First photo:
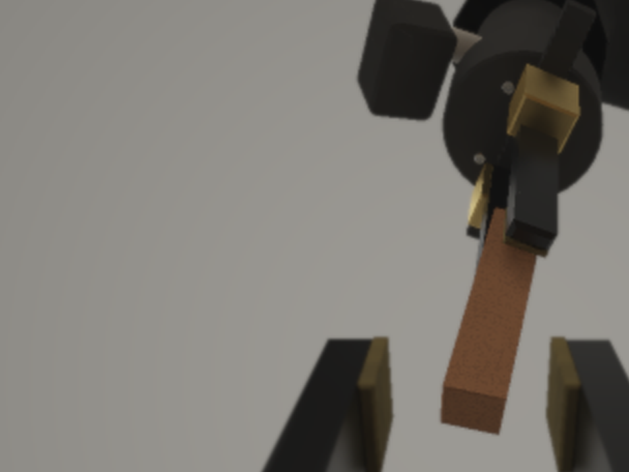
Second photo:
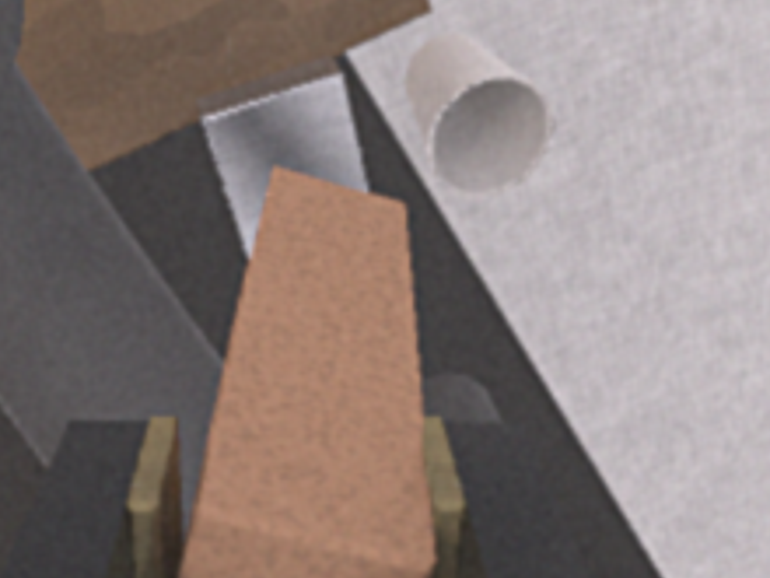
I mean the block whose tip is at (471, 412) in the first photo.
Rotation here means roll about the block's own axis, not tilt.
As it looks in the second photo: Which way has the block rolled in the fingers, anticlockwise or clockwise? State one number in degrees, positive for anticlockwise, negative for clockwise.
-15
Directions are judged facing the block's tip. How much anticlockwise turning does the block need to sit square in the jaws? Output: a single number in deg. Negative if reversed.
-15
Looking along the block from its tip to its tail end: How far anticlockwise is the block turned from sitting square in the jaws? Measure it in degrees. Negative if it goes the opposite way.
15
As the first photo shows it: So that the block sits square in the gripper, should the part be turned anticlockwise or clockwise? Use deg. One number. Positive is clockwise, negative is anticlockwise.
15
